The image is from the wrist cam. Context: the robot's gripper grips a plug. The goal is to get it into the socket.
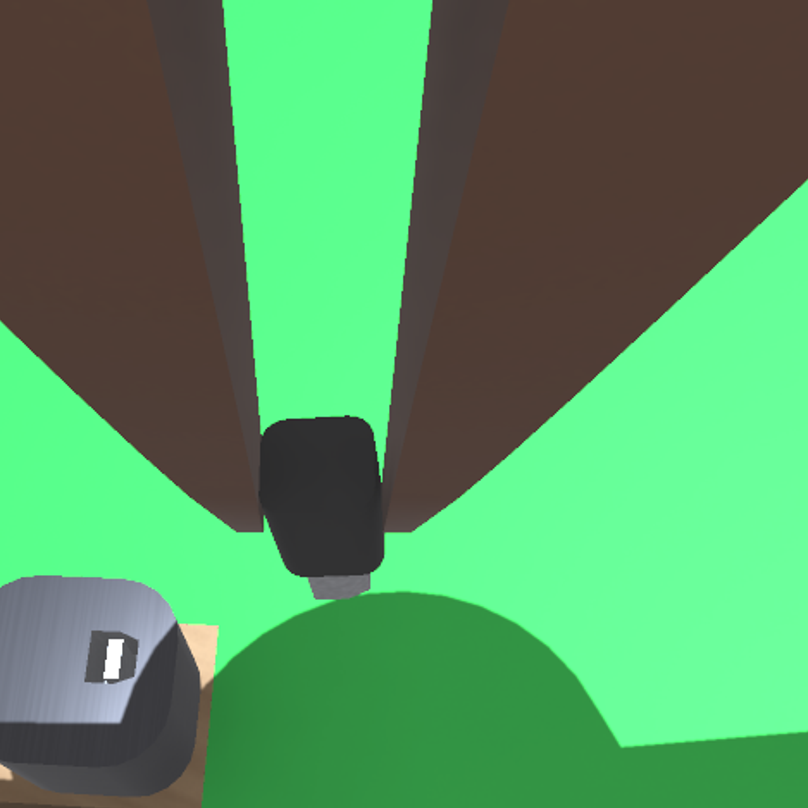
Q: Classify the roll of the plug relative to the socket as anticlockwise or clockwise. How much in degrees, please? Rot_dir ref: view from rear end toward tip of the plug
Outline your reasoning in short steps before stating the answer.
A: Across its tip, its midline runs from (315, 572) to (370, 570)
Matched to the socket, that would run from (315, 571) to (370, 571)
So it's rolled about 2° anticlockwise
Final answer: anticlockwise, 2°
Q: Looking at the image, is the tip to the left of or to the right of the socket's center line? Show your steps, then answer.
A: Tip at (342, 571), socket at (112, 657)
Gap along the axis ≈ 22.6 mm
Pushed straight in, it lands at (341, 627)
Its miss has a component of 226.8 px to the right
Scale that way ≈ 6.53 px/mm
Offset = 226.8 / 6.53 = 34.7 mm
Final answer: right
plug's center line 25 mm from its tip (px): (321, 485)
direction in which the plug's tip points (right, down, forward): [0.15, 0.36, 0.92]
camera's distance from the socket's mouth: 14.9 cm
